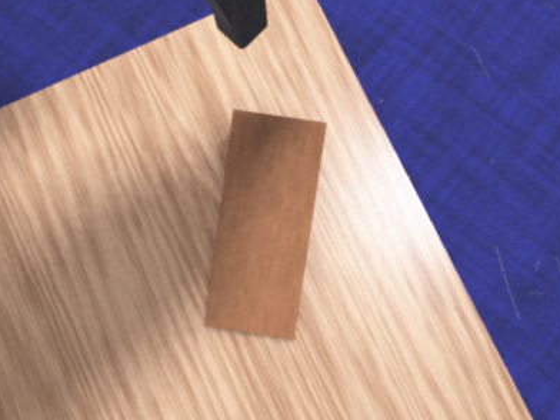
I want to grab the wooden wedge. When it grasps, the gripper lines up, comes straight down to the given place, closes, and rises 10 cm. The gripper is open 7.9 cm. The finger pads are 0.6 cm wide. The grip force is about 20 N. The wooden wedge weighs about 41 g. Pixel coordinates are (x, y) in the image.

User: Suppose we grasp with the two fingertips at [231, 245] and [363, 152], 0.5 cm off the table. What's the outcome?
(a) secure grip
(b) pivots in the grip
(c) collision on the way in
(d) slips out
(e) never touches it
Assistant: c
